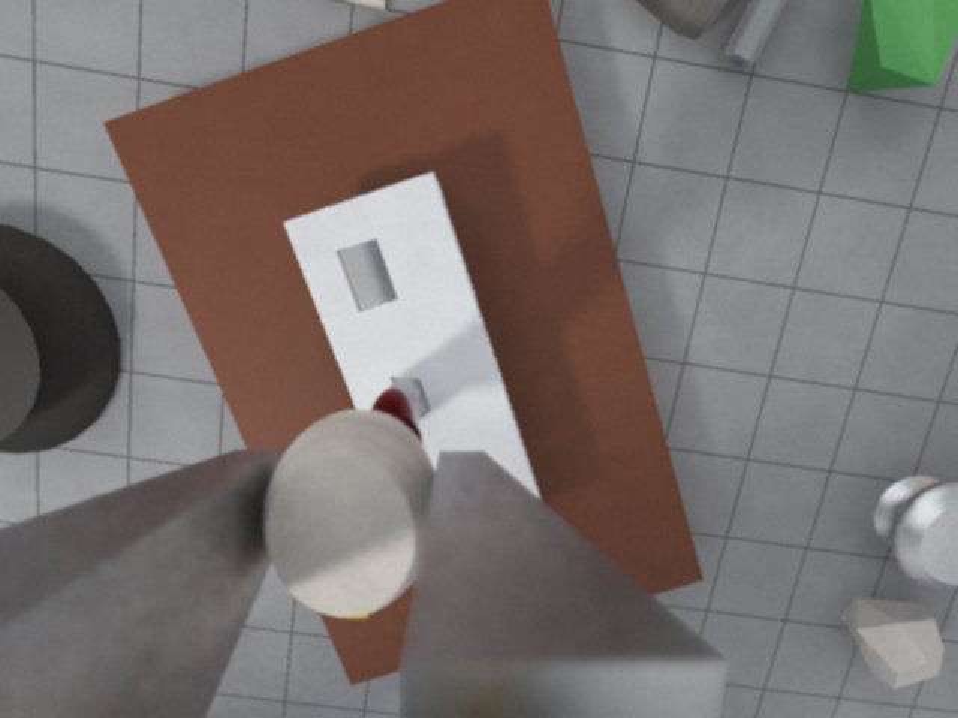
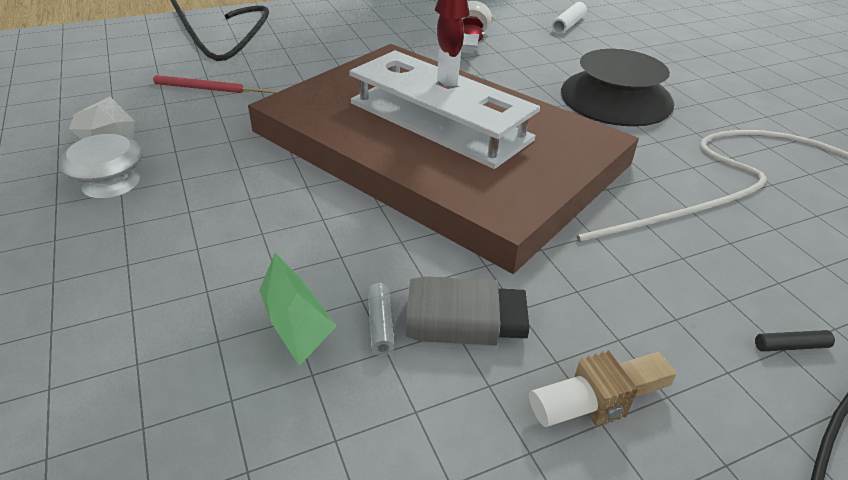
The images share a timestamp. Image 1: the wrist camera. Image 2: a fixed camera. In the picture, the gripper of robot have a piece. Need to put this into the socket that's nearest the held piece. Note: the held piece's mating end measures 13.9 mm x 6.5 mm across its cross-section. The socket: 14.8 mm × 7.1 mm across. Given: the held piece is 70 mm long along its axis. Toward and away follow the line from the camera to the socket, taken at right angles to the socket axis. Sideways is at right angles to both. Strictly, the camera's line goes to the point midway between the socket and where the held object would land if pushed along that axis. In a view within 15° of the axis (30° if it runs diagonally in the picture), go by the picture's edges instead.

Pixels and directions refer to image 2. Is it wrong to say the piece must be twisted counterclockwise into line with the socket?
No

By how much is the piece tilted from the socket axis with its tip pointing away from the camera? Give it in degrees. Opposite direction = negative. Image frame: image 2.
1

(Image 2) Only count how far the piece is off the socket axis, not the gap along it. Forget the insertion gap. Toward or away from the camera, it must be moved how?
Toward the camera

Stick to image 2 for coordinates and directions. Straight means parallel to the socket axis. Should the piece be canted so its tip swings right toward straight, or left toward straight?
Right

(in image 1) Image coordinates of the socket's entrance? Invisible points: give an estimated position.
(412, 398)

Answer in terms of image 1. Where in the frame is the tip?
(407, 405)

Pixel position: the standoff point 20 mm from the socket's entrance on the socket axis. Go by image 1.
(403, 423)

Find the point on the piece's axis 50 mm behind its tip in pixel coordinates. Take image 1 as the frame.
(370, 479)

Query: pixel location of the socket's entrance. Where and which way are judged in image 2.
(445, 84)

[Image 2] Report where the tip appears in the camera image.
(445, 81)

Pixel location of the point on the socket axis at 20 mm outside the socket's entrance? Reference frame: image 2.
(447, 49)

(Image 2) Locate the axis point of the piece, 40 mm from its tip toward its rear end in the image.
(452, 10)

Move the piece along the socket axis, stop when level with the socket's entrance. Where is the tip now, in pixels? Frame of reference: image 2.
(445, 82)

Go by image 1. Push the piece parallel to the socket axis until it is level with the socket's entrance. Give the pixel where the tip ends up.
(407, 405)

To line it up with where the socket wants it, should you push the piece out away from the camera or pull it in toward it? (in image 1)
Pull in

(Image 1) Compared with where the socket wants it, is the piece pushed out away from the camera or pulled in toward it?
Pushed out
